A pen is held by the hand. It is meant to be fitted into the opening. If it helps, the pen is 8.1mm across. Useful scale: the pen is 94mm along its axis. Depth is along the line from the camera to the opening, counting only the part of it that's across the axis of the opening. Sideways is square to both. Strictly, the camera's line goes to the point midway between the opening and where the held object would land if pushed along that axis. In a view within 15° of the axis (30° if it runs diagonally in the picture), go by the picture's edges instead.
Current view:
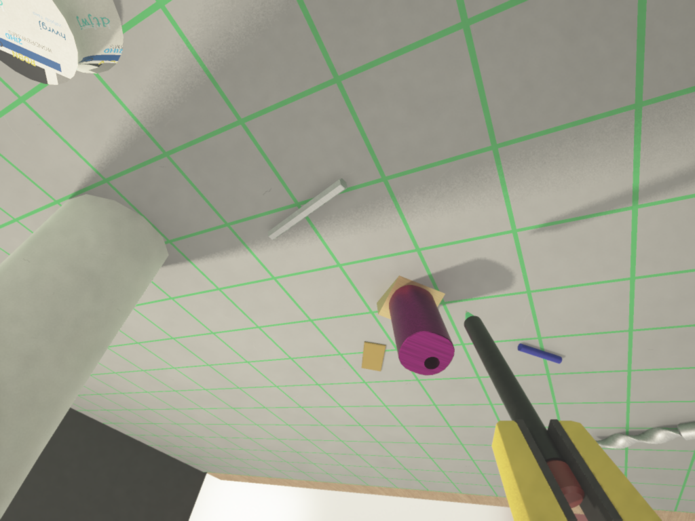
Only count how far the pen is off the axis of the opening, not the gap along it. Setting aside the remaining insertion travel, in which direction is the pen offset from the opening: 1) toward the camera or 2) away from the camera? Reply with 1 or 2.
1
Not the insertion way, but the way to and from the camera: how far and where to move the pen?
31.2 mm farther from the camera
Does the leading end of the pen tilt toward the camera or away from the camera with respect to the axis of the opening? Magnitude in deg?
0°
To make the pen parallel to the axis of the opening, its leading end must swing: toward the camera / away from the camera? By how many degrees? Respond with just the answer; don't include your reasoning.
0°
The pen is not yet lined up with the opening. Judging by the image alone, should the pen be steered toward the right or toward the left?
Toward the left
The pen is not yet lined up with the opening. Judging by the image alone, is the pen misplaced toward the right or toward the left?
Toward the right
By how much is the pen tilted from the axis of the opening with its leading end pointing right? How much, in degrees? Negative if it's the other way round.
0
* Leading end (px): [466, 311]
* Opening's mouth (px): [431, 363]
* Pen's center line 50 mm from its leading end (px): [505, 382]
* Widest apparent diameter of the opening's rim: 16 px
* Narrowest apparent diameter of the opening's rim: 13 px
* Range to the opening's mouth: 22.3 cm
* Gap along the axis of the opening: 10.9 mm
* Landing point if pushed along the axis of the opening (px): [460, 300]
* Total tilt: 0°
